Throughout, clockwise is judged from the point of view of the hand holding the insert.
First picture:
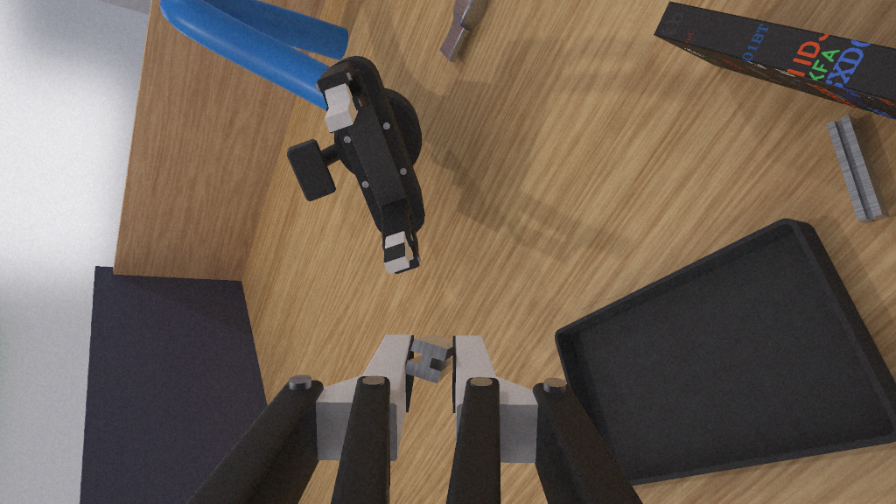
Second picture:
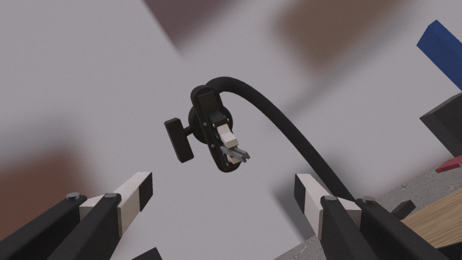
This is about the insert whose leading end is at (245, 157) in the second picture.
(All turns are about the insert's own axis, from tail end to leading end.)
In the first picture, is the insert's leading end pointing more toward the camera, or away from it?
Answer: away

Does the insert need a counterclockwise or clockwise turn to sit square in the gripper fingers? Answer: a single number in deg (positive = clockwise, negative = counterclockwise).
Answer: -16

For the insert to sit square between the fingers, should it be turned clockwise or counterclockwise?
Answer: counterclockwise
